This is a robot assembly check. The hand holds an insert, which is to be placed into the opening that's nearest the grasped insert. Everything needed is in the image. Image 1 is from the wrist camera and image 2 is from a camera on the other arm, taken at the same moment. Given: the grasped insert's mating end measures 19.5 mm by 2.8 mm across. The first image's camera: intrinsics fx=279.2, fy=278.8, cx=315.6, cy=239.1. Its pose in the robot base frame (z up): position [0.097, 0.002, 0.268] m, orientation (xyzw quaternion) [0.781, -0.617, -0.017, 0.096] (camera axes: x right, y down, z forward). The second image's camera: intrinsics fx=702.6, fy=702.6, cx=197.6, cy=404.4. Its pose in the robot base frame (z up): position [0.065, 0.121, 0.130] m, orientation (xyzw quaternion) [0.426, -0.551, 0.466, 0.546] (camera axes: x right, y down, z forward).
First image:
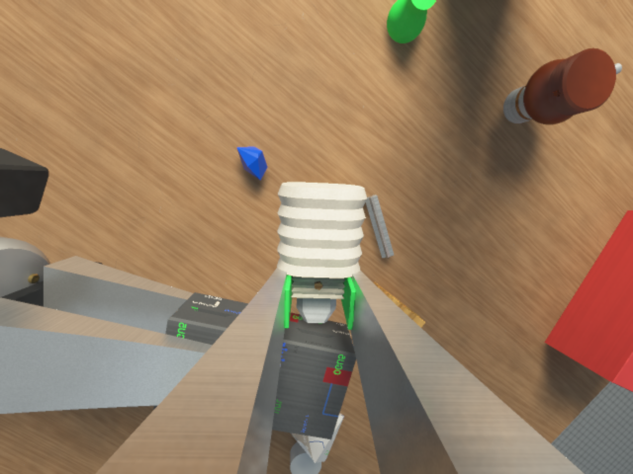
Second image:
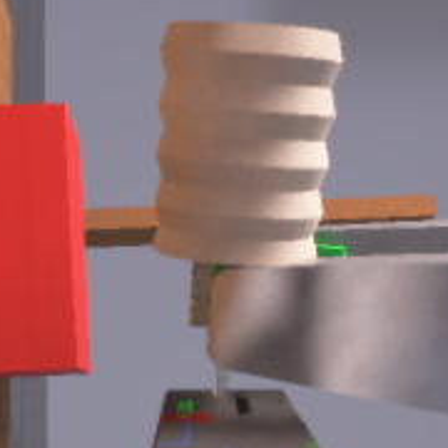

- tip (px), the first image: (315, 321)
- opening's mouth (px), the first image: (315, 333)
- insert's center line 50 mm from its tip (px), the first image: (320, 223)
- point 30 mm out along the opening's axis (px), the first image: (331, 275)
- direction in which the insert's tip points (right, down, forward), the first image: [-0.05, 0.96, 0.26]
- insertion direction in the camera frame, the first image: [-0.24, 0.95, 0.19]
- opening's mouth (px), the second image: (243, 404)
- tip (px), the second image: (220, 389)
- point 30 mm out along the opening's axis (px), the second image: (244, 261)
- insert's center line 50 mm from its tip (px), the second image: (242, 136)
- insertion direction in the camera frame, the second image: [0.00, 0.98, 0.20]
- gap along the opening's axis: 3.5 mm
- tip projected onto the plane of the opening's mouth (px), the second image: (220, 405)
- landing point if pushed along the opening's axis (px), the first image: (313, 328)

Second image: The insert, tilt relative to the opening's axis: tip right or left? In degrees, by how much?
left, 4°

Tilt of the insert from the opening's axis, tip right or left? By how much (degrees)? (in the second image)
left, 4°

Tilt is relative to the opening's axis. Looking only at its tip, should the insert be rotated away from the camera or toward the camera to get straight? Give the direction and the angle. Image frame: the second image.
Toward the camera, 11°

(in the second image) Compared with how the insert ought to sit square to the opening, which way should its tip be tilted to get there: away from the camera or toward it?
Toward it

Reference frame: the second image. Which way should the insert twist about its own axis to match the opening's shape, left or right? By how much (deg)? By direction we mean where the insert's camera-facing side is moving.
0°

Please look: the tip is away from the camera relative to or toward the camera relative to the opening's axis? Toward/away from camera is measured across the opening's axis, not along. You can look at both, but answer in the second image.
toward

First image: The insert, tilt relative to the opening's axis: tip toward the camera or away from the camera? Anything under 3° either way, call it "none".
away

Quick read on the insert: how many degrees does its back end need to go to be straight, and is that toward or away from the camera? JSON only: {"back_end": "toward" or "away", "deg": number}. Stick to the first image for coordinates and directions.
{"back_end": "away", "deg": 6}
